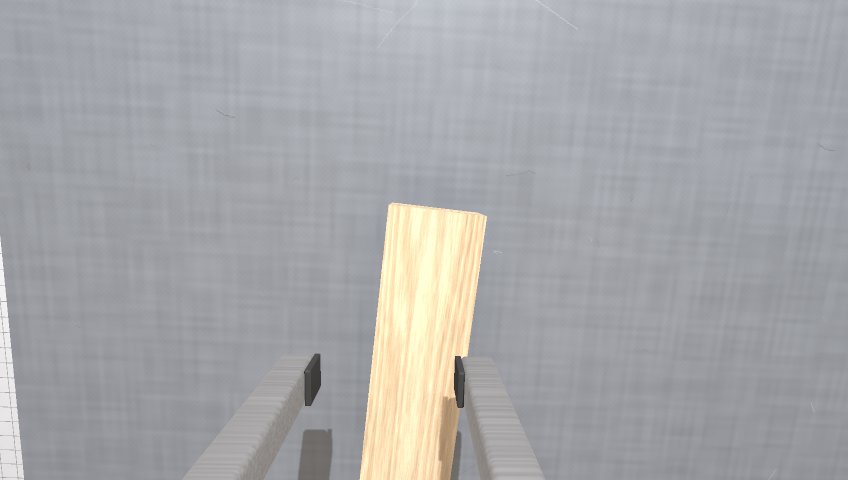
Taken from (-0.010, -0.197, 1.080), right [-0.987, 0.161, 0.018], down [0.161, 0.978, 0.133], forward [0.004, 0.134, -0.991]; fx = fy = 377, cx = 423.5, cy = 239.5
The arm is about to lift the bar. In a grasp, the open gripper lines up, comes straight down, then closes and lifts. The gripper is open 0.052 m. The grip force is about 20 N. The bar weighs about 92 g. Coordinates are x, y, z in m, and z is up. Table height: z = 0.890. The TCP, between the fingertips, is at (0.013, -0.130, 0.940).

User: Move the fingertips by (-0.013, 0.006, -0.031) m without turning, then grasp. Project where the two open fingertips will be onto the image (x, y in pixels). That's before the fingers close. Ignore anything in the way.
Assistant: (367, 345) and (476, 346)

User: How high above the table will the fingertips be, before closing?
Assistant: 0.019 m

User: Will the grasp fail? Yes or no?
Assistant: No

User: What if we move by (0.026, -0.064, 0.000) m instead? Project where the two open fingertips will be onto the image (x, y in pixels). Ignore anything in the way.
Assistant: (216, 217) and (358, 220)

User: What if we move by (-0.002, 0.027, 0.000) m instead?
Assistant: (338, 430) and (468, 432)
